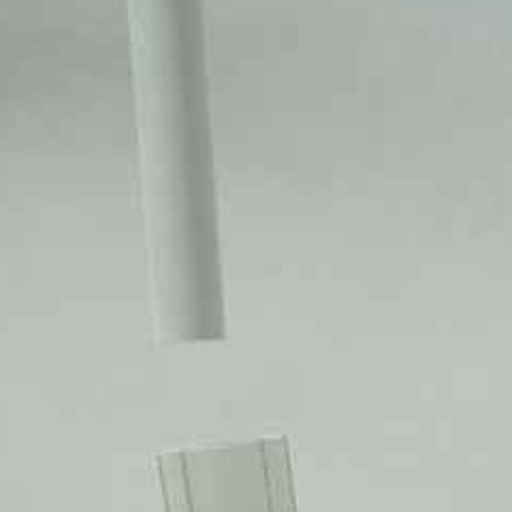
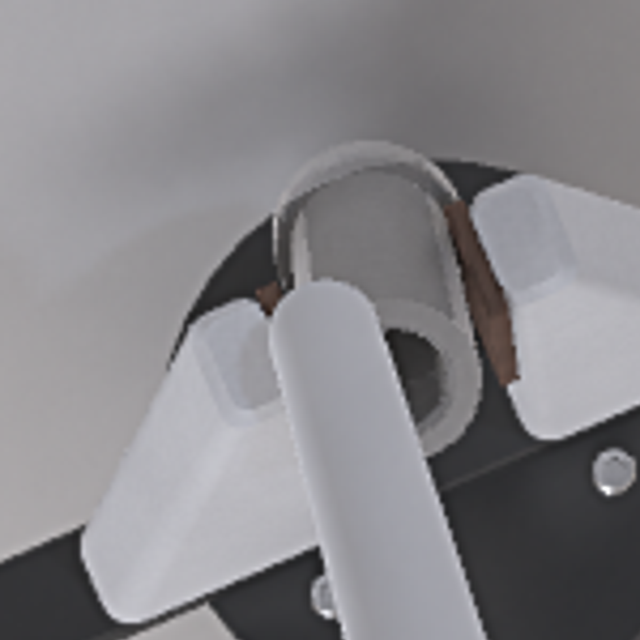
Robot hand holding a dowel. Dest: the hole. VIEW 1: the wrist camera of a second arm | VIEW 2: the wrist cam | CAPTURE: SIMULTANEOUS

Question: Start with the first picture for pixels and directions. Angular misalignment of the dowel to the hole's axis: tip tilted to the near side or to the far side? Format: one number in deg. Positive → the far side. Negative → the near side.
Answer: 1

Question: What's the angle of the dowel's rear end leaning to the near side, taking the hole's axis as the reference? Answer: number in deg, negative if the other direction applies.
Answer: 1

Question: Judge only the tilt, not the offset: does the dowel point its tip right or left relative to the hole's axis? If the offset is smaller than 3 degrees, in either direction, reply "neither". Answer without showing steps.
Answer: left

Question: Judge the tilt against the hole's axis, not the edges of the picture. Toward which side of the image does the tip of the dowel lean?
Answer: Left

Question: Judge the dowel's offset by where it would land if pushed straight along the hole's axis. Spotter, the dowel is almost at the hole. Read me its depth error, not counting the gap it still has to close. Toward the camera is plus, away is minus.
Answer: -11.4 mm

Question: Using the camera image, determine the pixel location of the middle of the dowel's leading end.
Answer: (191, 341)

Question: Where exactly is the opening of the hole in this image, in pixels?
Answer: (221, 443)

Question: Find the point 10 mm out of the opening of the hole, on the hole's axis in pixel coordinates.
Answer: (207, 347)

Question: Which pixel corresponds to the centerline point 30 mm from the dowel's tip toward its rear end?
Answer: (169, 54)

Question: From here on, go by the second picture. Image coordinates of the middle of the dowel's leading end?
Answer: (324, 333)

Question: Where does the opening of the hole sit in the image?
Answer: (393, 384)

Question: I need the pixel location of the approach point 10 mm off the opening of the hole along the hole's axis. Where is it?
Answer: (403, 446)

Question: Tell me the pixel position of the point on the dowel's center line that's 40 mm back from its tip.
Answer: (413, 635)

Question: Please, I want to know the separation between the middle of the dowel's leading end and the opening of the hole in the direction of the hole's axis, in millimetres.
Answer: 11.3 mm

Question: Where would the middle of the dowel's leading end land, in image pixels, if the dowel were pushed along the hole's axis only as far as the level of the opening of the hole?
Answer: (315, 265)

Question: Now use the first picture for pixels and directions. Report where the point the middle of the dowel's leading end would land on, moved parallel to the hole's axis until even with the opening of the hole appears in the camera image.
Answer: (205, 441)
